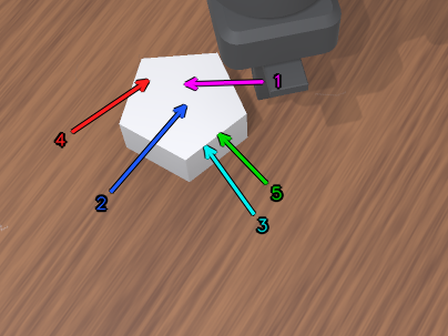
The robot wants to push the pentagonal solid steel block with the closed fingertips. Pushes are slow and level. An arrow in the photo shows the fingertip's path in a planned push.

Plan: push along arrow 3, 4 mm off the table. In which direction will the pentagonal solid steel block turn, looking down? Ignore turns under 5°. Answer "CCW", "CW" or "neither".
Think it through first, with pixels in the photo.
The push goes from (253, 213) to (206, 147).
In the photo, it goes mostly up.
The center of mass is at (184, 113). Projected to the push's height, it's at (185, 121).
The push's line passes through the center of mass.
Pushing up, through the center of mass, slides it with almost no turn.
Answer: neither
